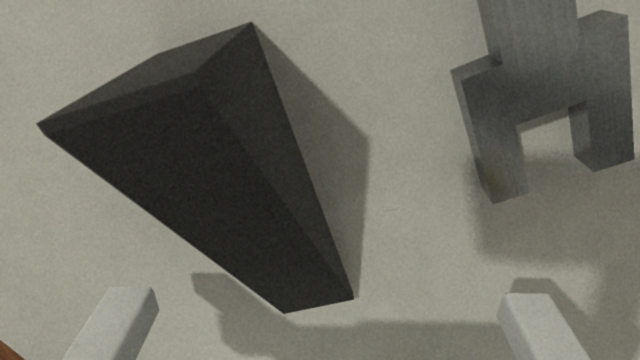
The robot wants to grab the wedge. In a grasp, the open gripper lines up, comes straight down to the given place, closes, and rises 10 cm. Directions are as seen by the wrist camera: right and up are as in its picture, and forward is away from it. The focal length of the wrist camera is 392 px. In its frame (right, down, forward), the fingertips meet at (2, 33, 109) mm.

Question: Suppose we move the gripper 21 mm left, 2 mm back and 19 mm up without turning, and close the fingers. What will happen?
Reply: It's held firmly, and lifts cleanly.

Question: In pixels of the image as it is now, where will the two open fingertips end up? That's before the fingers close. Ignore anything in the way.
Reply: (80, 228) and (423, 232)
